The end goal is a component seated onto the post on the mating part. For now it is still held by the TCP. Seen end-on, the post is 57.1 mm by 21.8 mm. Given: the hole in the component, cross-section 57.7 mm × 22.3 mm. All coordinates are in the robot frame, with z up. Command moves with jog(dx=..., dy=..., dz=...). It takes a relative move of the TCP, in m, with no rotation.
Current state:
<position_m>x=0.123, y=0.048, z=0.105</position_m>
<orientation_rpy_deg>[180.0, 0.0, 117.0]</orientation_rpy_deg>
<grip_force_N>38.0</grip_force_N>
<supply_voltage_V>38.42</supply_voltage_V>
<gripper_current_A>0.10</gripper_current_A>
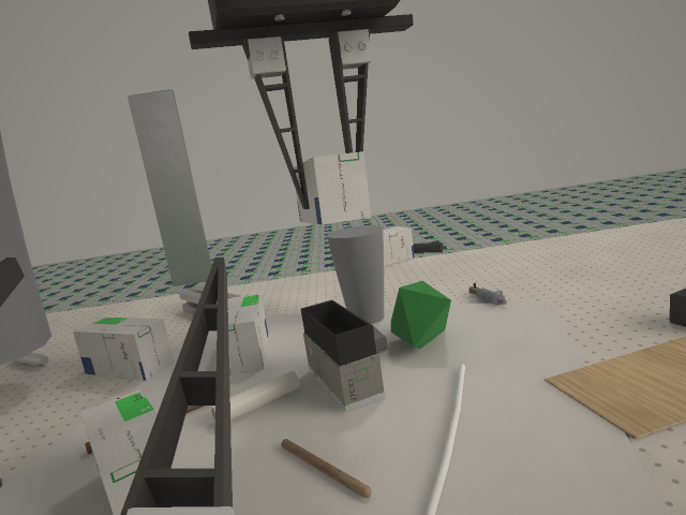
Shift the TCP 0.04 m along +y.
jog(dx=0.000, dy=0.040, dz=0.000)

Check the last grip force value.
38.0 N
